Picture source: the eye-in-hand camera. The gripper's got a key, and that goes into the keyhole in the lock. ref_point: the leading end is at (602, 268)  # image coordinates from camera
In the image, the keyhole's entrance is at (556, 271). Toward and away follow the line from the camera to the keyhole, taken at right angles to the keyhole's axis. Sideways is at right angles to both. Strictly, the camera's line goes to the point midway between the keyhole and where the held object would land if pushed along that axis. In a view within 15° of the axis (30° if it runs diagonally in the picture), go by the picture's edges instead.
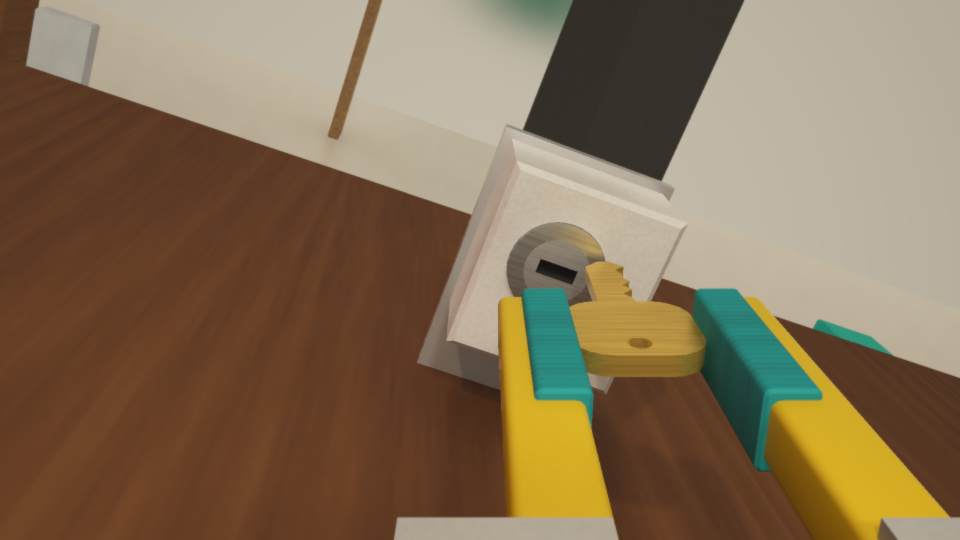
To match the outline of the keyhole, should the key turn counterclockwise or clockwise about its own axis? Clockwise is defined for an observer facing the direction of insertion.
Clockwise

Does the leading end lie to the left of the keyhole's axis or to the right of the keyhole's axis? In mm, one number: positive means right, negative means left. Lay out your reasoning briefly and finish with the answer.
Leading end at (602, 268), keyhole at (556, 271)
Gap along the axis ≈ 1.8 mm
Pushed straight in, it lands at (601, 265)
Its miss has a component of 44.5 px right
Scale that way ≈ 4.77 px/mm
Offset = 44.5 / 4.77 = 9.3 mm
Answer: 9.3
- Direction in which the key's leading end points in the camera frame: [0.00, -0.34, 0.94]
